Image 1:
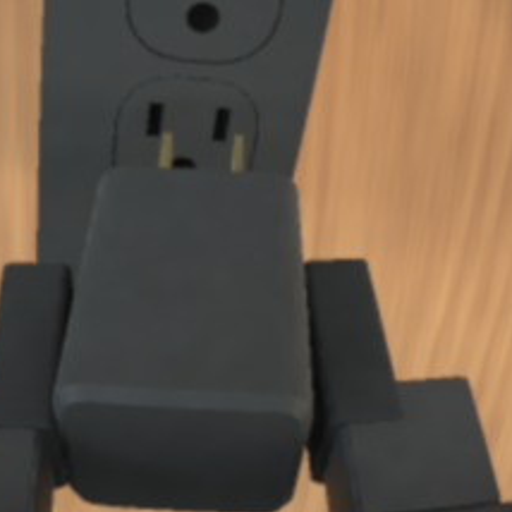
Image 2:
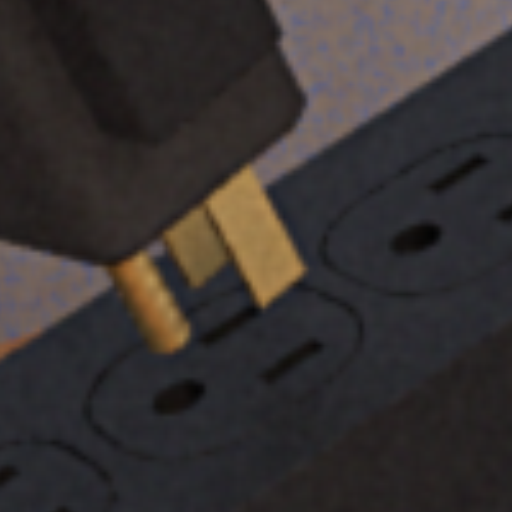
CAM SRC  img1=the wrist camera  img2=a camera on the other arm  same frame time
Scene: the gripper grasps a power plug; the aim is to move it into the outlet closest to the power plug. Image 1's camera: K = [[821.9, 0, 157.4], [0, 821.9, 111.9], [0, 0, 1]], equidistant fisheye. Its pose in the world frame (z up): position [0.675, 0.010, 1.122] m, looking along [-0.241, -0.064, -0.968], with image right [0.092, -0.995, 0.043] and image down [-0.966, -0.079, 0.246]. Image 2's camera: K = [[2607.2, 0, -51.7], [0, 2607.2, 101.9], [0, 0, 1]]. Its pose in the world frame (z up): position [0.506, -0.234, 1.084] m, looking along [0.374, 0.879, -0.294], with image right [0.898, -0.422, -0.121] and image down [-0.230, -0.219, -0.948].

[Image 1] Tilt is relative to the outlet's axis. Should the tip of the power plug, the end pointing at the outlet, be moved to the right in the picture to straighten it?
No
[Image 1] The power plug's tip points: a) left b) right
b
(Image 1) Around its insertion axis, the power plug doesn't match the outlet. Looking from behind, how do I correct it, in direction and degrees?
Clockwise by 6°
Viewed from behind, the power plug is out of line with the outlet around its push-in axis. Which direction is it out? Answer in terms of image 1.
Counterclockwise
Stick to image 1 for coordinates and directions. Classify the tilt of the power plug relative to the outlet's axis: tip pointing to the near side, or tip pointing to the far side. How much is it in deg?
2° to the near side
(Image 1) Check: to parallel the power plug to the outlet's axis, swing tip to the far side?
yes
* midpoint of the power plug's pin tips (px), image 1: [202, 168]
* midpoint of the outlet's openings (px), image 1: [185, 144]
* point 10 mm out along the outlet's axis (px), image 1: [187, 175]
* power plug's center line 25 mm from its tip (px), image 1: [195, 264]
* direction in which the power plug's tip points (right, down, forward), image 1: [0.08, -0.56, 0.82]
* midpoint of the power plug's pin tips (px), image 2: [212, 310]
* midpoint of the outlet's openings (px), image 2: [222, 368]
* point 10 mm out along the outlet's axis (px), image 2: [189, 293]
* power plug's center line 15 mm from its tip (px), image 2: [149, 195]
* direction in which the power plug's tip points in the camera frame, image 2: [0.47, 0.82, 0.33]
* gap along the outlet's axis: 8.4 mm
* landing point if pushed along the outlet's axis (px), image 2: [239, 373]
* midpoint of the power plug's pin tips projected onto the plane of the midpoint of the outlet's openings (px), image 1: [199, 143]
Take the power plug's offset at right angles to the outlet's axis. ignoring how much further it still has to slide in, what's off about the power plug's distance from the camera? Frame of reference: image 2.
it's too close
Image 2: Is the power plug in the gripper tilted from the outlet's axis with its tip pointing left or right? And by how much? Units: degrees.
5° right
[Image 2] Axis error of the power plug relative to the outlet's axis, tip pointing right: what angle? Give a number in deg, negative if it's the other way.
5
